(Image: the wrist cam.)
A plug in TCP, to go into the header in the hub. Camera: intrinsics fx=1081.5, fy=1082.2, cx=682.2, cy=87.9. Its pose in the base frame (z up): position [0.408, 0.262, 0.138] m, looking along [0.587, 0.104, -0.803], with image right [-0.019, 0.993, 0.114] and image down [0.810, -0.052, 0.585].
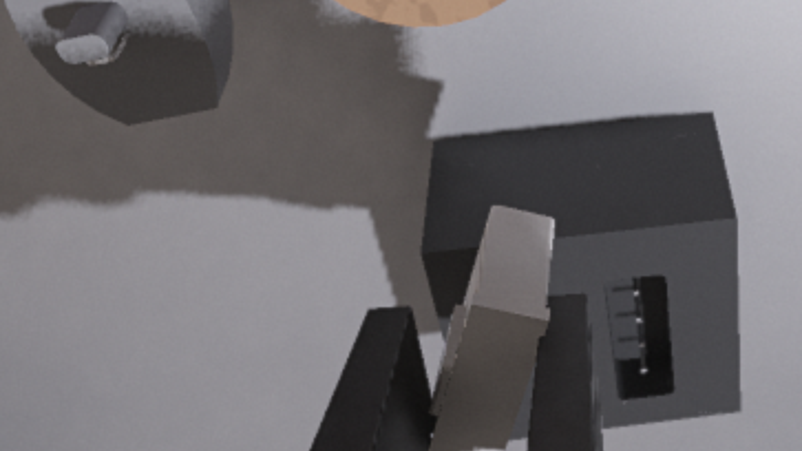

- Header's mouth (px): (641, 340)
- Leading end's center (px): (500, 287)
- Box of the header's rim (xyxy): [603, 273, 675, 400]
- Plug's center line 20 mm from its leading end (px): (483, 395)
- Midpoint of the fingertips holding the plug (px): (488, 362)
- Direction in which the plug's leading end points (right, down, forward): [-0.04, -0.49, 0.87]
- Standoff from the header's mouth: 0.7 cm
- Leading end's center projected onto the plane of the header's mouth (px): (501, 249)
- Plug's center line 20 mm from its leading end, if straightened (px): (497, 408)
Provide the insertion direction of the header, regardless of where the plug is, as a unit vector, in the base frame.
[0.00, 0.00, -1.00]
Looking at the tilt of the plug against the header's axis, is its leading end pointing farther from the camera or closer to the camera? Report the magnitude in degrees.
Farther, 7°
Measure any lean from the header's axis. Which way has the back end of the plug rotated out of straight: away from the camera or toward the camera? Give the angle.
Toward the camera, 7°
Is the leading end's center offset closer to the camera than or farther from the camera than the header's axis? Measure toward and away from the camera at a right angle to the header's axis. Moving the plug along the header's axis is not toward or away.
Closer
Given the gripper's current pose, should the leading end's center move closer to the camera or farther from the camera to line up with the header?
Farther
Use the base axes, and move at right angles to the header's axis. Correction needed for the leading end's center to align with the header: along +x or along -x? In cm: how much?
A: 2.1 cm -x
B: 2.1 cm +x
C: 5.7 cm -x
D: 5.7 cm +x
B
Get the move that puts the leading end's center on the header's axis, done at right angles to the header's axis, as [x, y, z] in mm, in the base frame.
[21.3, 19.7, 0.0]
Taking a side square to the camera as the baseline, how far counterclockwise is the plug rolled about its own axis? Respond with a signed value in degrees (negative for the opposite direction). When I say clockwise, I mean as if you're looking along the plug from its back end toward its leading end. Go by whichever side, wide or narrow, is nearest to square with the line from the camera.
-6
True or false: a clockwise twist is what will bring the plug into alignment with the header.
False
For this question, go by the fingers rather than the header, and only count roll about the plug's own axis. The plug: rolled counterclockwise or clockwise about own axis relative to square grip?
Clockwise
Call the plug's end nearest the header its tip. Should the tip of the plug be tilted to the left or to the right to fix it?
The tip should be tilted to the left.
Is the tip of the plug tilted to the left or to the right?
The tip is tilted to the right.
